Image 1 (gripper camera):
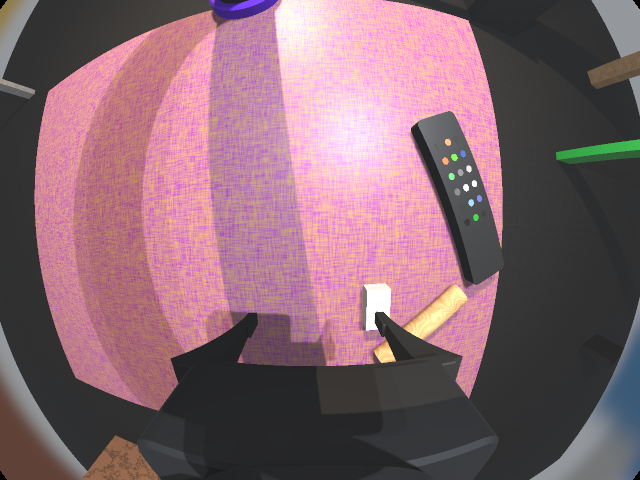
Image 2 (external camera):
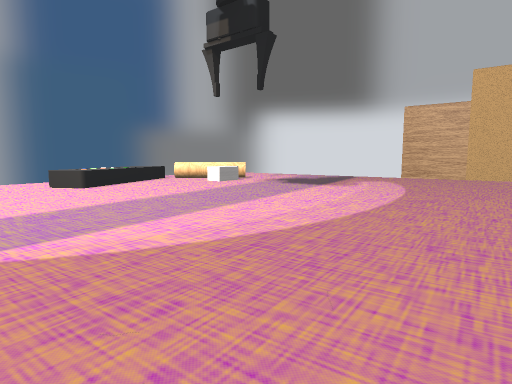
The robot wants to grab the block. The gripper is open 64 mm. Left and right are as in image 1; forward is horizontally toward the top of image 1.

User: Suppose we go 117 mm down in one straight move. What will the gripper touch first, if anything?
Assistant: The table
